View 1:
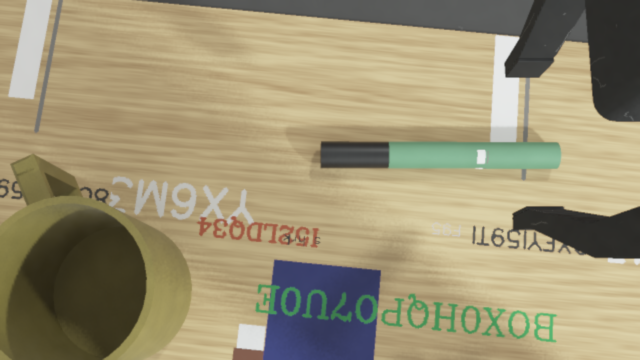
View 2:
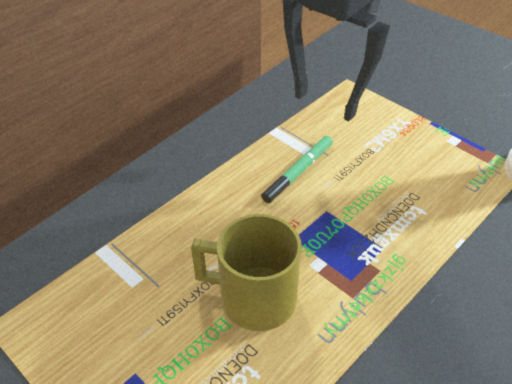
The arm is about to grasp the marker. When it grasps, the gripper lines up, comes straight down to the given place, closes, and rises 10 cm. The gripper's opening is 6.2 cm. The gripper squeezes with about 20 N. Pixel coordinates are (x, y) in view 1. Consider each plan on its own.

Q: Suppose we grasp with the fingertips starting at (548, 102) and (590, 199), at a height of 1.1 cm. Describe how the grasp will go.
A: It slips out as the fingers close.

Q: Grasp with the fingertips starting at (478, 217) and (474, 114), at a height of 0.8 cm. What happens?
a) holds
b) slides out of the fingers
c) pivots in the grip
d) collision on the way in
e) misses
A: a

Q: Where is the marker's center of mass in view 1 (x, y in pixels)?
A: (438, 155)

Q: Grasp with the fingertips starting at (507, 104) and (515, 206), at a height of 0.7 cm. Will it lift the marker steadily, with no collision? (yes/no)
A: yes

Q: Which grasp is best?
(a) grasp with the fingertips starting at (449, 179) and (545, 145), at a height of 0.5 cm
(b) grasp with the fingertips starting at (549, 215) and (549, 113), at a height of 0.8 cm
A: (b)

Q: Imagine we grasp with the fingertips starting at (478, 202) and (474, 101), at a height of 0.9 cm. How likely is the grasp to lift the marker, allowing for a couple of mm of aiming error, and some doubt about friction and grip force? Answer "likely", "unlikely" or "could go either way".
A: likely

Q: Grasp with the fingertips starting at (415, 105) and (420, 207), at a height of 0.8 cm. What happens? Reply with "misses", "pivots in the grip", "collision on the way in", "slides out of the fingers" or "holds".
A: holds

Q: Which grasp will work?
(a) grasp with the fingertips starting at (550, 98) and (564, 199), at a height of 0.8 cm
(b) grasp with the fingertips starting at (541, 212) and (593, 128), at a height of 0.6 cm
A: (a)
